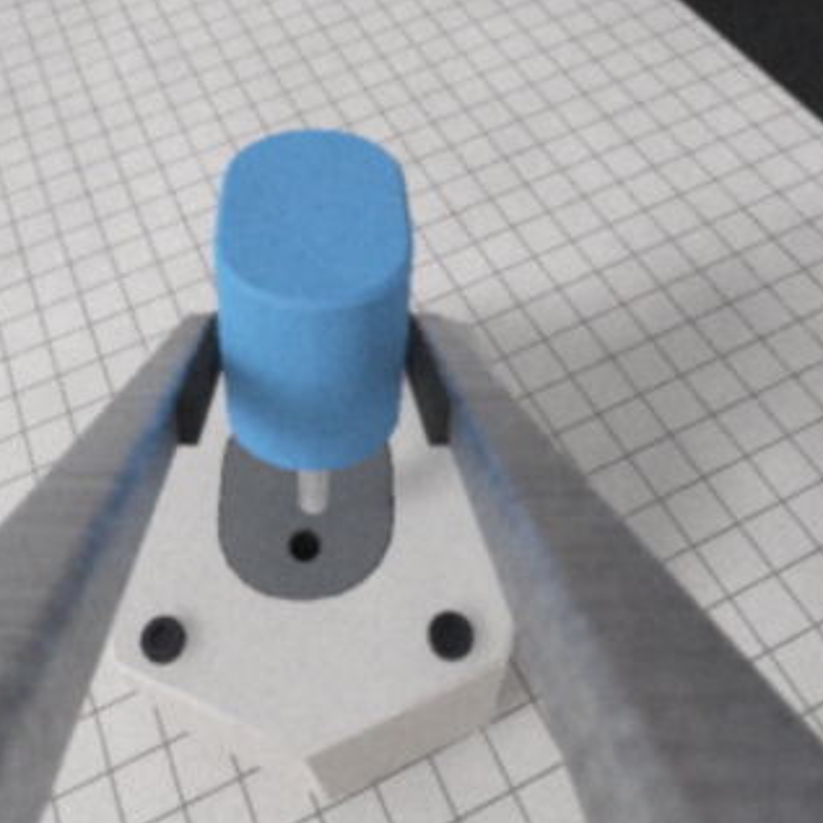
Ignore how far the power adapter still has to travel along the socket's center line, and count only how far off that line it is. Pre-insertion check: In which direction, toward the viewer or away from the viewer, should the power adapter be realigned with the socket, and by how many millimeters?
Toward the viewer, 1 mm
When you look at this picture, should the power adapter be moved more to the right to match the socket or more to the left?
left
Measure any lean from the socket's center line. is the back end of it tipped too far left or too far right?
right
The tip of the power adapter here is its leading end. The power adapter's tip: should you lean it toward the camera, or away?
away
